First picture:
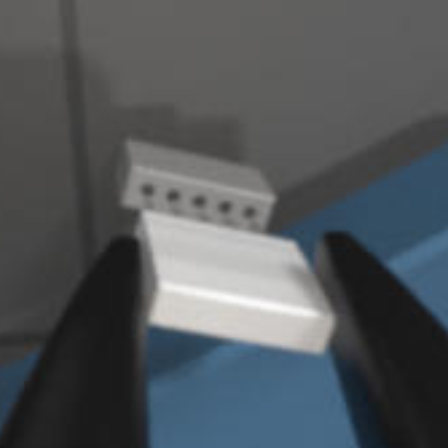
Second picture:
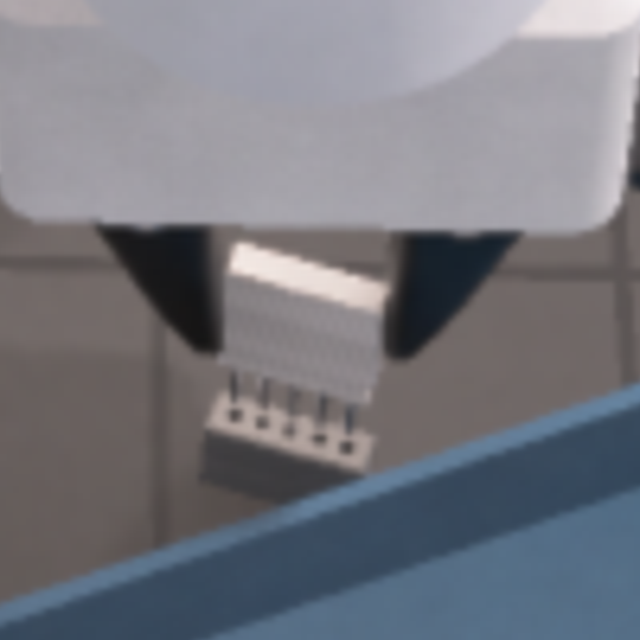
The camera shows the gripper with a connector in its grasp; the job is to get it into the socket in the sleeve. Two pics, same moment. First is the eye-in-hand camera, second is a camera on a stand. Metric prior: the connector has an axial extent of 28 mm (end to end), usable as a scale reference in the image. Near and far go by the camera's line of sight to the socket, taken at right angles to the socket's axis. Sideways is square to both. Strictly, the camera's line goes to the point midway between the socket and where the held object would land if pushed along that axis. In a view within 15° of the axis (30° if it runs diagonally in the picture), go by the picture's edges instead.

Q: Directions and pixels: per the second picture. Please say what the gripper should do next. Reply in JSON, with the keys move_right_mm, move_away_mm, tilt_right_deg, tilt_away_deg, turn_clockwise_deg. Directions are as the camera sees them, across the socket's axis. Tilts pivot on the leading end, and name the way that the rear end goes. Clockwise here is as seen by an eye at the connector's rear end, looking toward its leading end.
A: {"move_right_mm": 0.2, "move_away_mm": 0.1, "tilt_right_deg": 0, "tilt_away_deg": 0, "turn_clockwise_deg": 0}
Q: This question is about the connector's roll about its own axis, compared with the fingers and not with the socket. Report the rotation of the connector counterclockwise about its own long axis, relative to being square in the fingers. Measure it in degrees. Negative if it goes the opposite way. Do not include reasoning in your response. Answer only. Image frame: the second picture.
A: -16
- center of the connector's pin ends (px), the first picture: [202, 213]
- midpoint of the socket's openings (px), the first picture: [199, 203]
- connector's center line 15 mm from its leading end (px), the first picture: [222, 265]
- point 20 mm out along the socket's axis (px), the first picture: [226, 270]
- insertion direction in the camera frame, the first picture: [-0.07, -0.34, 0.94]
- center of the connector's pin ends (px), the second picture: [291, 414]
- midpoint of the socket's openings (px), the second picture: [290, 431]
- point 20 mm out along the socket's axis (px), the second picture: [302, 333]
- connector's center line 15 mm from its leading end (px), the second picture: [300, 341]
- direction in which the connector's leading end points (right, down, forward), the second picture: [0.00, 0.58, 0.82]
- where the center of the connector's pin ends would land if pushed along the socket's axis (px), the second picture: [289, 431]
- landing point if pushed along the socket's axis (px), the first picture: [198, 203]
